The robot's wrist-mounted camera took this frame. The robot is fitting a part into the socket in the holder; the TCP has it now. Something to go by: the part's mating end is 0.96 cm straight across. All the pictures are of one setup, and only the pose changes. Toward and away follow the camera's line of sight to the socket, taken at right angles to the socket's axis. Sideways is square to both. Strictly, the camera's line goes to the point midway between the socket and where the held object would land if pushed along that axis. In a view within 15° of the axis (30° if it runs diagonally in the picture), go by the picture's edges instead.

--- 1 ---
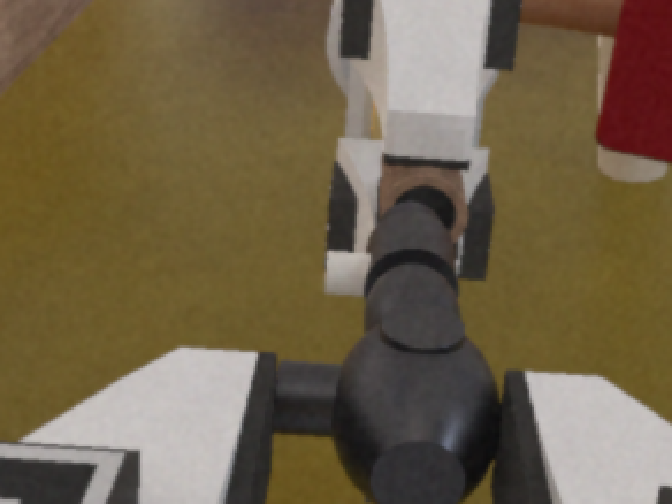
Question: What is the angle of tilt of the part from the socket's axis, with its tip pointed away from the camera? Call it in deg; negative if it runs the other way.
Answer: 0
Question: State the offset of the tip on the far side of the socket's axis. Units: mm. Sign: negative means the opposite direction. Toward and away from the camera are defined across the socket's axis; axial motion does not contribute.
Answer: -6.3
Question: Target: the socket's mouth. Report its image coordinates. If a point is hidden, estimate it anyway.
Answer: [423, 216]
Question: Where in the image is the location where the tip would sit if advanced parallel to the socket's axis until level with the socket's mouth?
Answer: [407, 181]

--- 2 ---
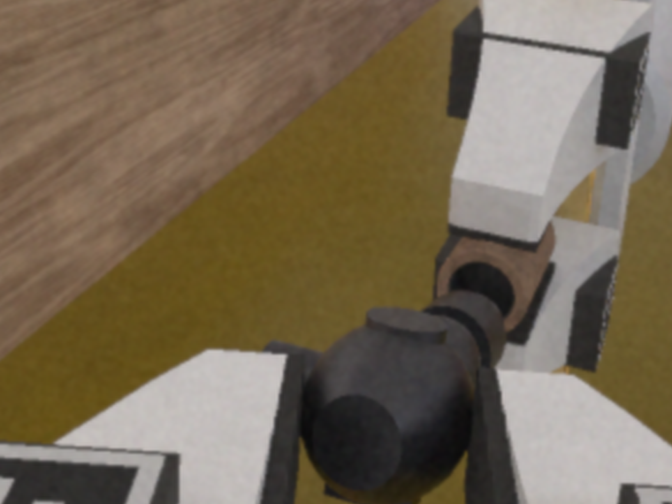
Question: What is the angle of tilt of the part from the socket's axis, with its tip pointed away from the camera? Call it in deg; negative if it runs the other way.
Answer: 15
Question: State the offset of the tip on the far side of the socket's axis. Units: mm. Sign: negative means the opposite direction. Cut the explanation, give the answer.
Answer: -0.9
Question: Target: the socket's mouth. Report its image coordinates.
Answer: [480, 293]
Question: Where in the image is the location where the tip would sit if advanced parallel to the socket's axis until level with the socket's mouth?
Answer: [489, 293]
